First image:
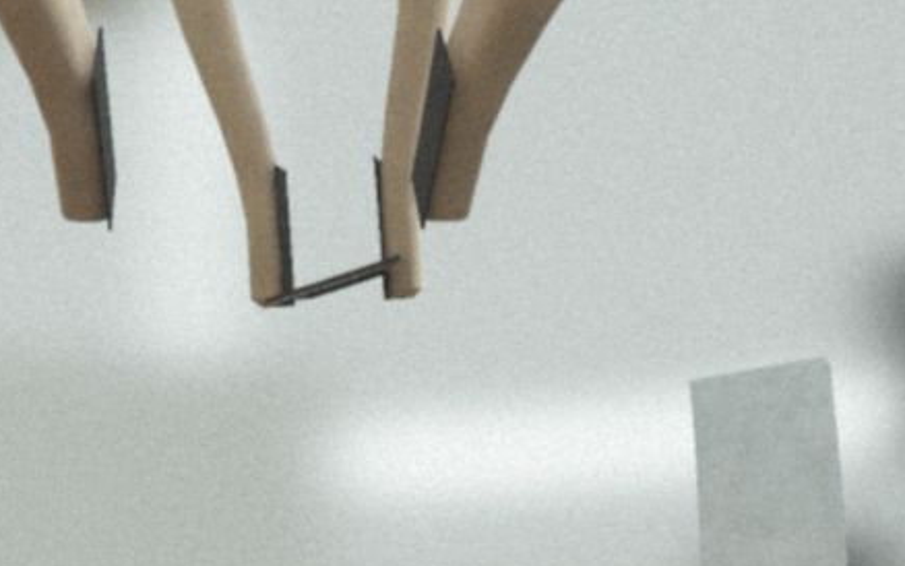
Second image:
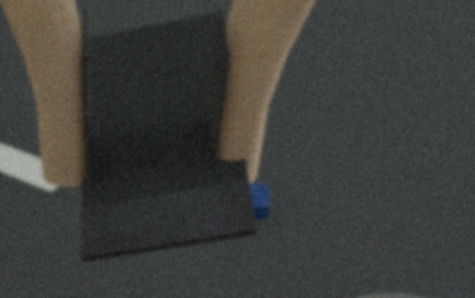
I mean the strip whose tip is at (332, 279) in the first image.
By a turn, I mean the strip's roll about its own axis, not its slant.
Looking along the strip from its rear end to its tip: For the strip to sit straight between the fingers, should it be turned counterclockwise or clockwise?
counterclockwise
